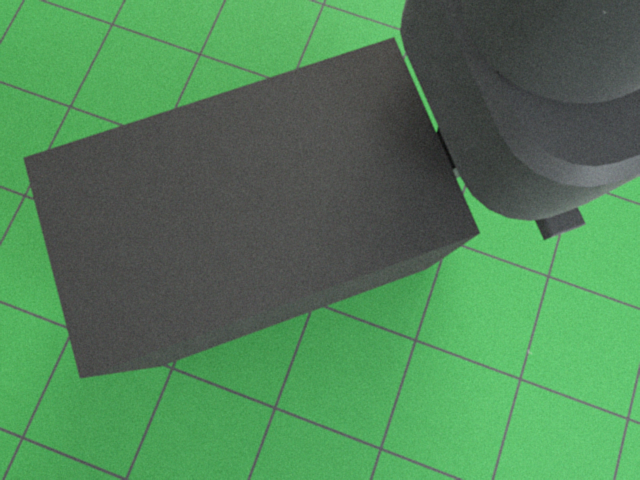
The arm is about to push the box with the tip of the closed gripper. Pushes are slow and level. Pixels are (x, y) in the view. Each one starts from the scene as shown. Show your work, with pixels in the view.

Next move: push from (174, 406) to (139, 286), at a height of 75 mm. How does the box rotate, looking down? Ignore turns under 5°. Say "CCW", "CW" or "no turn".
Center of mass: (261, 223)
Looking along the push, its line passes 45 mm left of the center of mass.
Pushing on the left turns it clockwise.
Answer: CW

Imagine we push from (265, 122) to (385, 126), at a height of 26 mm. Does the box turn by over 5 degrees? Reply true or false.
Center of mass: (261, 223)
Looking along the push, its line passes 52 mm left of the center of mass.
Pushing on the left turns it clockwise.
Answer: true

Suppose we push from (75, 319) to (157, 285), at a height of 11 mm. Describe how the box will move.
Center of mass: (261, 223)
The line of the push goes through the center of mass.
That leaves almost no lever to turn it.
Answer: It slides along with almost no turn.

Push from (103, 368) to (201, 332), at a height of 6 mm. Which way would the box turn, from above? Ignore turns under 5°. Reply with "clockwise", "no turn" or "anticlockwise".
Center of mass: (261, 223)
Looking along the push, its line passes 30 mm right of the center of mass.
Pushing on the right turns it counterclockwise.
Answer: anticlockwise

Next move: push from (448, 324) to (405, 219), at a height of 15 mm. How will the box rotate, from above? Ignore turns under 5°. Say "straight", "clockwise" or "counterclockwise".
Center of mass: (261, 223)
Looking along the push, its line passes 63 mm right of the center of mass.
Pushing on the right turns it counterclockwise.
Answer: counterclockwise

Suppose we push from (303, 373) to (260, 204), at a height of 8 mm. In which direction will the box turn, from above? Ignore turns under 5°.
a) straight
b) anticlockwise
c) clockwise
Center of mass: (261, 223)
The line of the push goes through the center of mass.
That leaves almost no lever to turn it.
Answer: a
